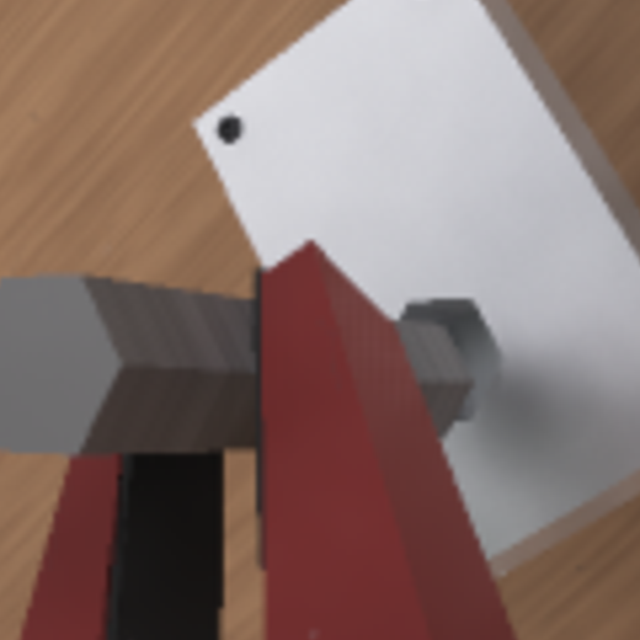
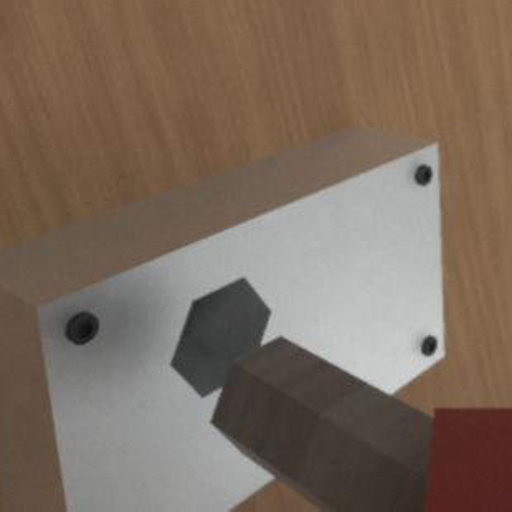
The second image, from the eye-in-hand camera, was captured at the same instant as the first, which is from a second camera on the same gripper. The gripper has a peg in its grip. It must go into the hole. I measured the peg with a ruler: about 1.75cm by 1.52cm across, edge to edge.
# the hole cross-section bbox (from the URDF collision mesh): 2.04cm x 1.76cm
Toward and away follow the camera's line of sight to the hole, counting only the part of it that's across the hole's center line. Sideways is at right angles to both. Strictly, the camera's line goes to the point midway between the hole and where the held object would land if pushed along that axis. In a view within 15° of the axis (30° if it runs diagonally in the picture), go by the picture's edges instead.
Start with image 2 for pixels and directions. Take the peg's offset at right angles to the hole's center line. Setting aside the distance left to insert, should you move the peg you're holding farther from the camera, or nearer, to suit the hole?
Farther
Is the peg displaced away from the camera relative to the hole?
No
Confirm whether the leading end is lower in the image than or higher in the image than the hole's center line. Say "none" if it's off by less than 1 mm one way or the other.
Lower
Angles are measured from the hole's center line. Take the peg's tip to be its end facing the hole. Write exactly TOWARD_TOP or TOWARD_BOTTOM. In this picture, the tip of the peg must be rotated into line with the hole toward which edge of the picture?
TOWARD_BOTTOM
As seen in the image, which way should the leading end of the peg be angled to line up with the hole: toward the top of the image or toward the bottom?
bottom
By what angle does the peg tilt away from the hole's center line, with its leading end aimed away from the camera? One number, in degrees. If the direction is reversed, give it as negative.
+1.8
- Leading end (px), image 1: (413, 383)
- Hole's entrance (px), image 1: (439, 360)
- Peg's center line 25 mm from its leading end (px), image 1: (326, 380)
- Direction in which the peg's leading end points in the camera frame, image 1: [0.53, 0.19, 0.83]
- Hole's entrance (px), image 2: (223, 336)
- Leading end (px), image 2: (260, 393)
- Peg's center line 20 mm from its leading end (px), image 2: (350, 449)
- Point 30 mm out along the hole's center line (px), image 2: (351, 402)
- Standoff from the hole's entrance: 16.4 mm
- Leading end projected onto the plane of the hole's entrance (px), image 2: (195, 357)
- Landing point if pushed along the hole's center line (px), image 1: (461, 389)
